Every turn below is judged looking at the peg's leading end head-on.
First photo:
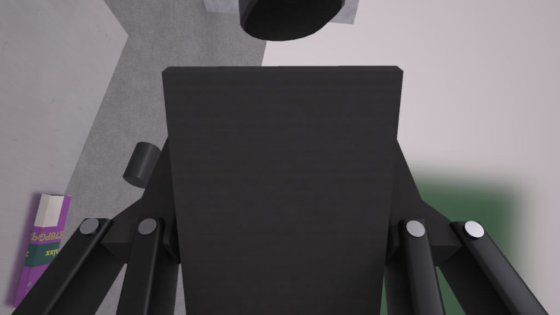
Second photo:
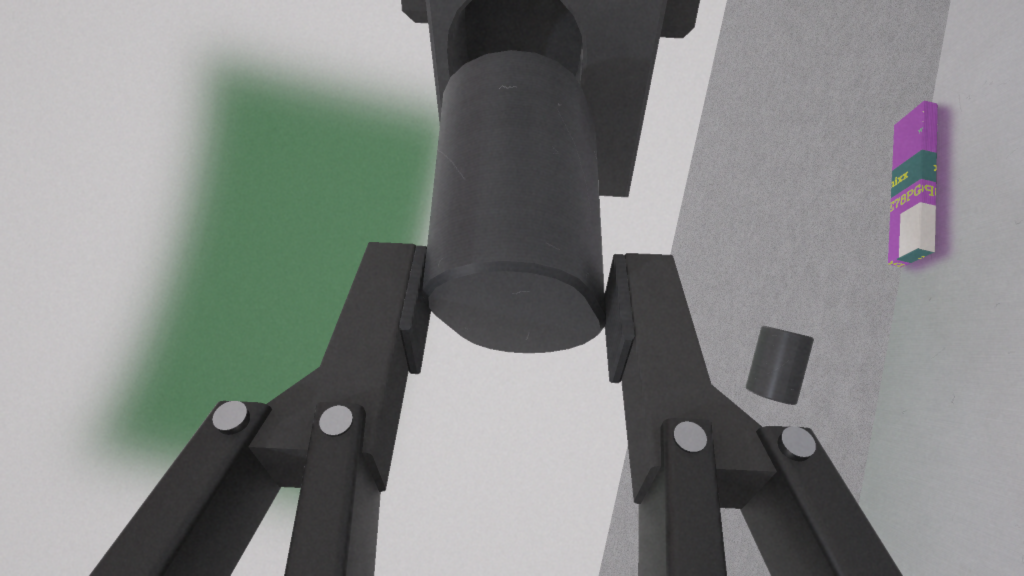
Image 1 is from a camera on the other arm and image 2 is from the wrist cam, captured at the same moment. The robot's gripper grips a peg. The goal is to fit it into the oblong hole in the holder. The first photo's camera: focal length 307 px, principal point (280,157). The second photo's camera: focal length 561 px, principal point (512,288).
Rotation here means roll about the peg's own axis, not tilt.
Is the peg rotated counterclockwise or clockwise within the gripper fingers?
clockwise

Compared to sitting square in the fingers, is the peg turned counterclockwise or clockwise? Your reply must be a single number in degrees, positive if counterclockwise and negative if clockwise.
-21
